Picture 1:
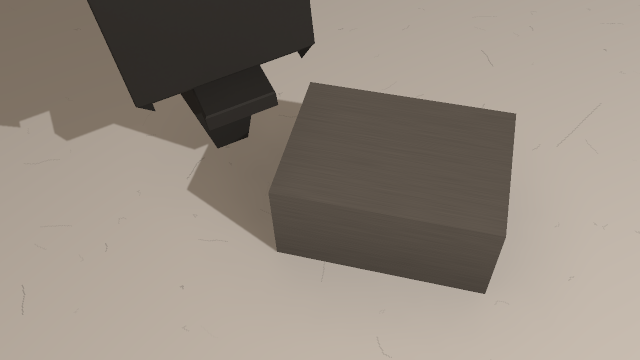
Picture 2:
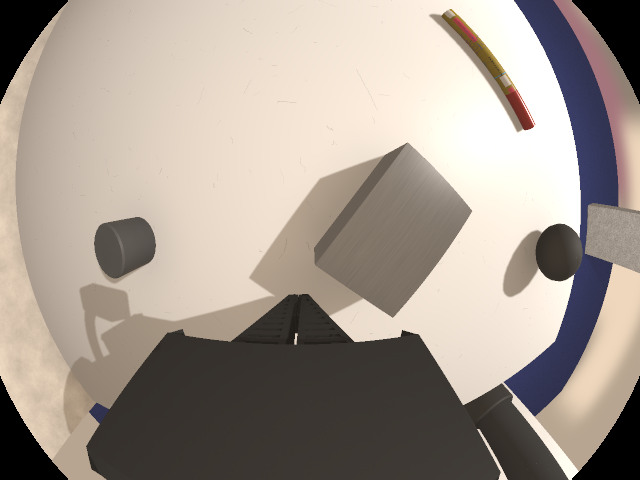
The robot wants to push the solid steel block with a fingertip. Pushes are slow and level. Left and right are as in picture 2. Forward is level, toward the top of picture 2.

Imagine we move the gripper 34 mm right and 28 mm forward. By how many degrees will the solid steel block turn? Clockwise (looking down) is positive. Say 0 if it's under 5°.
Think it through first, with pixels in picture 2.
The push goes from (299, 303) to (352, 261).
In picture 2, it goes mostly right.
The center of mass is at (391, 230).
The push's line passes through the center of mass.
Pushing right, through the center of mass, slides it with almost no turn.
Answer: 0
